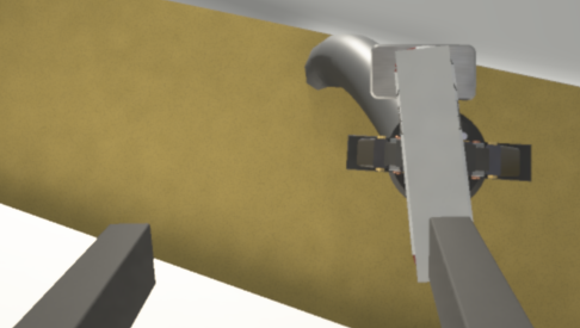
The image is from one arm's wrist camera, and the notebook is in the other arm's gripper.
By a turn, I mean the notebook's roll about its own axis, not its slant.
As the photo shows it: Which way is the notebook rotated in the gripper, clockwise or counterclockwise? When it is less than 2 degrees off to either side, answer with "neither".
counterclockwise
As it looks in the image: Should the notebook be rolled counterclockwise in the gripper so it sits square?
no
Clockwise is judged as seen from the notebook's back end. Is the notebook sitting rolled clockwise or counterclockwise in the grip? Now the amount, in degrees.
clockwise, 8 degrees
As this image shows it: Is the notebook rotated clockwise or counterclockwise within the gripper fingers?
counterclockwise
